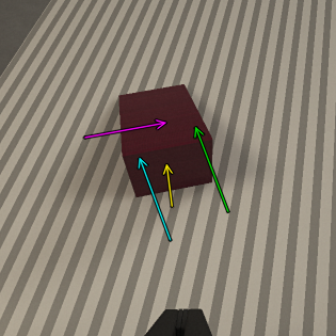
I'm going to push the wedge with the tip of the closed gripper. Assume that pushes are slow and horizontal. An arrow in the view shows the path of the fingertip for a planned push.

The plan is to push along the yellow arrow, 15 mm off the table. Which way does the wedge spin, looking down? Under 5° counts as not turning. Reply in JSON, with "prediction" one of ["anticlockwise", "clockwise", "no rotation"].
{"prediction": "no rotation"}
